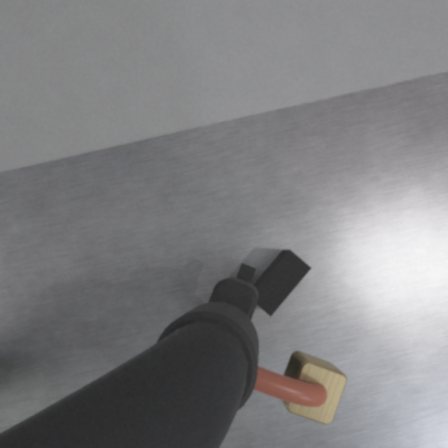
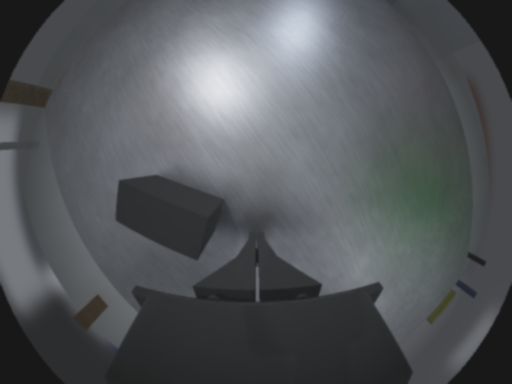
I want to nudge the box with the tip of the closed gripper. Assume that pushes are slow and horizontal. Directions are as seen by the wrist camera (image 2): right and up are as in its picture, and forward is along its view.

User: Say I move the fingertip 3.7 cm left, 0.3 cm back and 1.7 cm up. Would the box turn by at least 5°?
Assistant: No.

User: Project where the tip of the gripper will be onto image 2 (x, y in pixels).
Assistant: (206, 218)

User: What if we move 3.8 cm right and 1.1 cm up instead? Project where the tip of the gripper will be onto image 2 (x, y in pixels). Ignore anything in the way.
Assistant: (307, 225)

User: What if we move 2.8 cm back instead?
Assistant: (256, 254)

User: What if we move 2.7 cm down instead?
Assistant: (256, 273)
